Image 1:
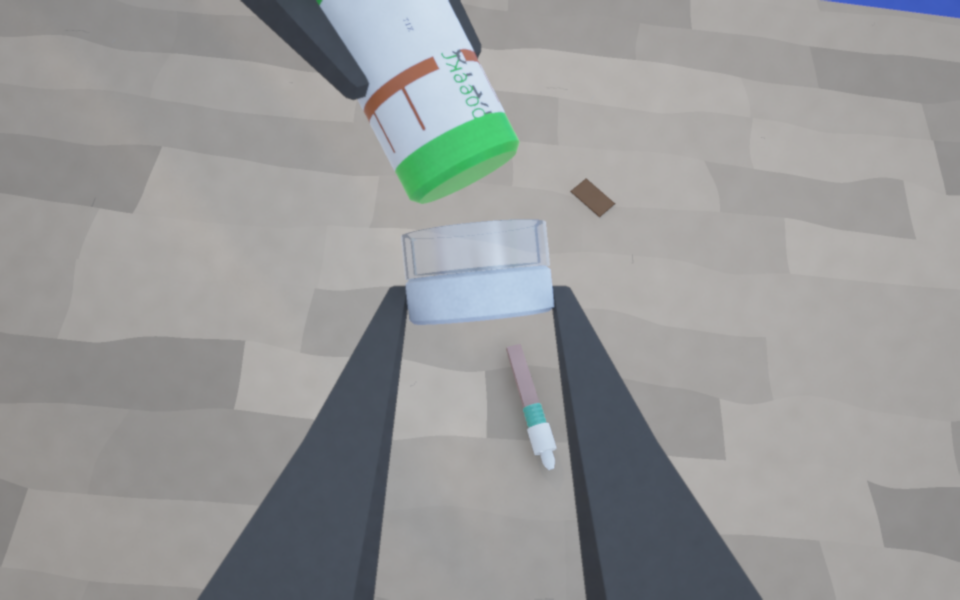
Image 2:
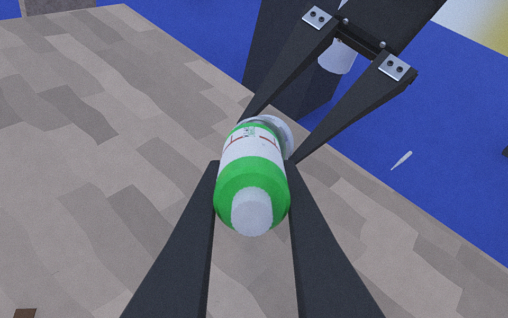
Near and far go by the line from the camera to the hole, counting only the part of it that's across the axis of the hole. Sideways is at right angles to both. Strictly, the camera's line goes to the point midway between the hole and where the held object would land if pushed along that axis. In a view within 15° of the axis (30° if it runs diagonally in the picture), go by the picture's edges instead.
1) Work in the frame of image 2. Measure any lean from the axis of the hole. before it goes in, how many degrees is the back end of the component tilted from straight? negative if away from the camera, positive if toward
+12°

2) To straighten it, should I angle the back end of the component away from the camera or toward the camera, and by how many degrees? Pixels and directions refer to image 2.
Away from the camera, 12 degrees

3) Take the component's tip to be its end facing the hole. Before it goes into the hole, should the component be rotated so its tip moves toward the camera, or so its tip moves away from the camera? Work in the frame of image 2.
It should be rotated so its tip moves toward the camera.

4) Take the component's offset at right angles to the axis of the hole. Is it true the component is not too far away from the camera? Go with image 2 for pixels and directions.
Yes

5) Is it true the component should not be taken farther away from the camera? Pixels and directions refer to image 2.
No

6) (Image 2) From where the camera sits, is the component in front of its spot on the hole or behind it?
in front

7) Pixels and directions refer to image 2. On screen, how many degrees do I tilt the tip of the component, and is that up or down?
18°, down

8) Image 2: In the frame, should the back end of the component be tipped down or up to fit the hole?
up

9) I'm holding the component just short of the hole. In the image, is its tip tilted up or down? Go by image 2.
Up

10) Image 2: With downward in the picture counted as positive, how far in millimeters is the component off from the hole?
-1.2 mm

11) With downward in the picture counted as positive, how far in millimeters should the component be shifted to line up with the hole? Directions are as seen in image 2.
+1.2 mm
